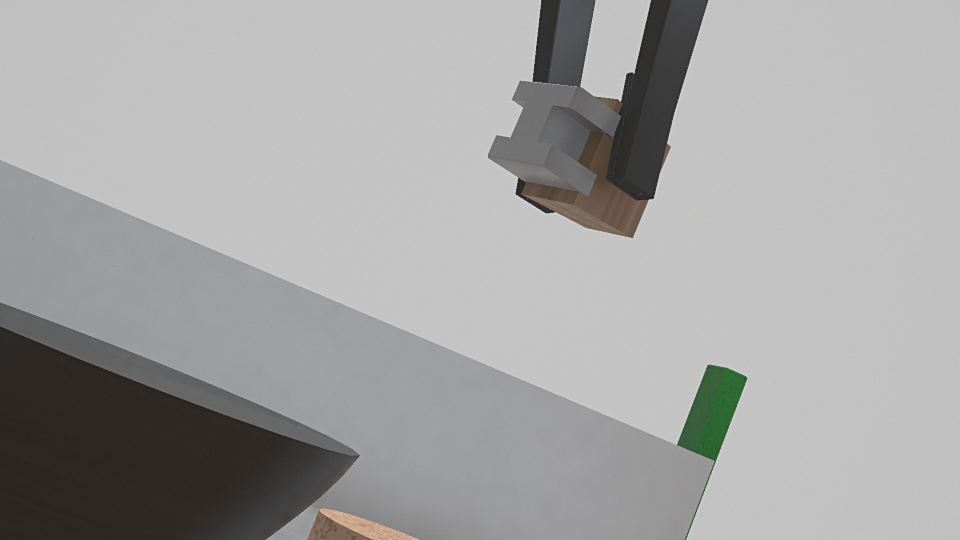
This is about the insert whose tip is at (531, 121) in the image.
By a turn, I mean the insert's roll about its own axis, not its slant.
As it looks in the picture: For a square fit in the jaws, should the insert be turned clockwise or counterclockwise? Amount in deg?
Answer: 16° counterclockwise
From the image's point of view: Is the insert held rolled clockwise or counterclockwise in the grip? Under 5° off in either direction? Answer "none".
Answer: Clockwise
